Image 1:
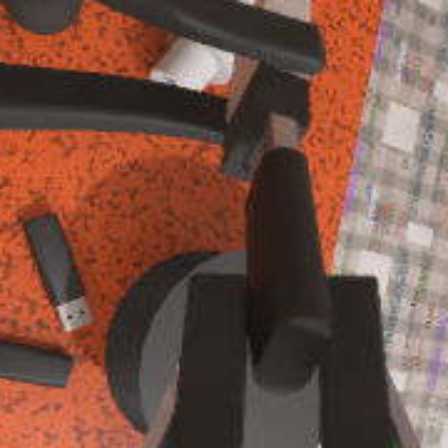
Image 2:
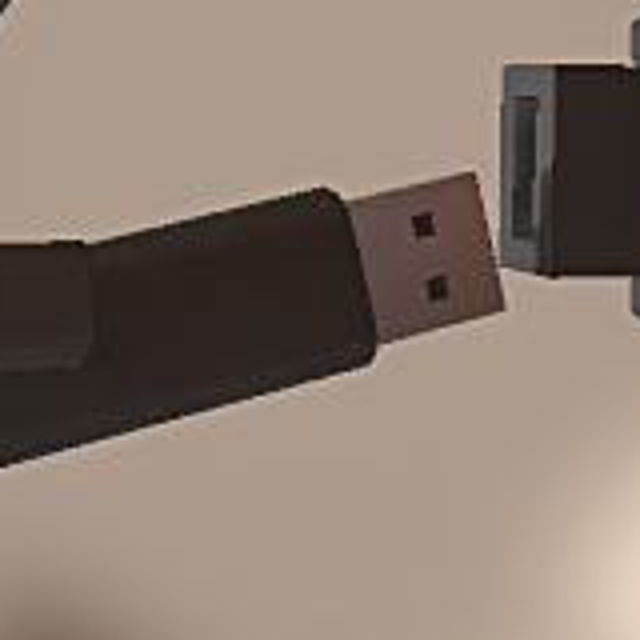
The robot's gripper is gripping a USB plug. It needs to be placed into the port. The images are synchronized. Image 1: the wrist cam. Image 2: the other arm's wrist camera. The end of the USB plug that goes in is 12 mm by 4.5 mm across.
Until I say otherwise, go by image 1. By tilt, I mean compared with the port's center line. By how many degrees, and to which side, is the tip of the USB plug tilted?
4.5° to the left
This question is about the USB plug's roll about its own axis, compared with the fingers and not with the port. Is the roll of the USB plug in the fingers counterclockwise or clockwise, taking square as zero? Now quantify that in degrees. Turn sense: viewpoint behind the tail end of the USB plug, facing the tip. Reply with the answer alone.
Clockwise, 18.3°
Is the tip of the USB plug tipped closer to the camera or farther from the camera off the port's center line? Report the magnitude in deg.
Farther, 11.7°
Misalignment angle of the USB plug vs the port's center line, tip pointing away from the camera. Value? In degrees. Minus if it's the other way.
+11.7
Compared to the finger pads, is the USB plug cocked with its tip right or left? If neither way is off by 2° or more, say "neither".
Left
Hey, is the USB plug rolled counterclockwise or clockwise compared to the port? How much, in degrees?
Counterclockwise, 5.2°
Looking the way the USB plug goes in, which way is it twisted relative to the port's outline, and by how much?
Counterclockwise, 5.2°
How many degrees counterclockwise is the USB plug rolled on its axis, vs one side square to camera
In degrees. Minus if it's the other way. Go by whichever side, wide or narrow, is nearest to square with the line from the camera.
-22.8
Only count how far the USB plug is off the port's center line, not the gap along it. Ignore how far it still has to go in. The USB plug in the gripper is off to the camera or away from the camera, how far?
To the camera, 5.9 mm.
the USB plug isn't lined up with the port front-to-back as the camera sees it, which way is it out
forward, toward the camera
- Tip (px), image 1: (271, 144)
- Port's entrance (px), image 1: (263, 151)
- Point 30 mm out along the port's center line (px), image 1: (254, 285)
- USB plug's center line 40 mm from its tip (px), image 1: (287, 307)
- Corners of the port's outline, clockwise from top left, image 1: (264, 124), (289, 133), (262, 177), (238, 169)
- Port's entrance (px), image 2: (525, 168)
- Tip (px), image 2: (482, 240)
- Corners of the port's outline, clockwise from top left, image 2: (514, 96), (539, 96), (536, 243), (512, 238)
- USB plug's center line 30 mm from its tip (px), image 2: (140, 329)
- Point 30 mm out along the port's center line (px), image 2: (182, 170)
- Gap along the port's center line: 4.2 mm
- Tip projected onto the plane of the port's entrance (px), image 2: (527, 239)
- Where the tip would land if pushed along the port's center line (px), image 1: (272, 128)
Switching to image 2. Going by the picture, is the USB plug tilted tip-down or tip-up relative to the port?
tip-up
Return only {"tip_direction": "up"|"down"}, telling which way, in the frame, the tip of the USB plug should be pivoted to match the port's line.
{"tip_direction": "down"}
